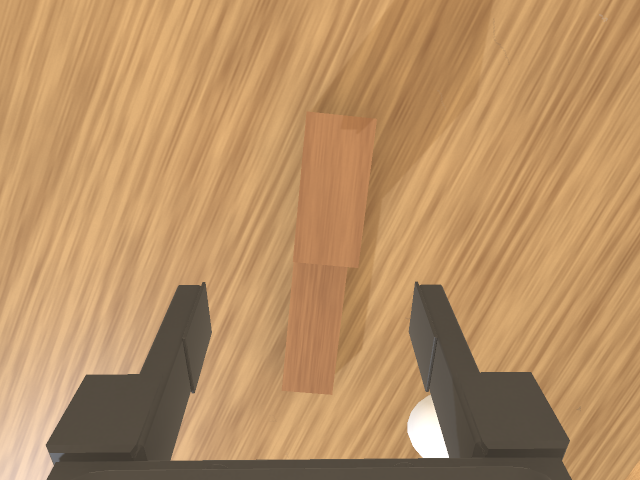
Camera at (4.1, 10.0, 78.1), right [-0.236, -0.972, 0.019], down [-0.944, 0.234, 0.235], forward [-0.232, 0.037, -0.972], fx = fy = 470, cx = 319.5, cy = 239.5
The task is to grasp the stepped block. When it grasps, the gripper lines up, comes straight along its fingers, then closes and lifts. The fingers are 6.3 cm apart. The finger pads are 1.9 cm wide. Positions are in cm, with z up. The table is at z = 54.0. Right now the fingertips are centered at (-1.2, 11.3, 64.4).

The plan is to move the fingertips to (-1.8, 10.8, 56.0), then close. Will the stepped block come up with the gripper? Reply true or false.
true

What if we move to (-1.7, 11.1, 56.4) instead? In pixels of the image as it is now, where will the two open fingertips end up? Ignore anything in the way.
(251, 252) and (383, 252)

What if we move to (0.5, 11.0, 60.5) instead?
(223, 225) and (388, 225)
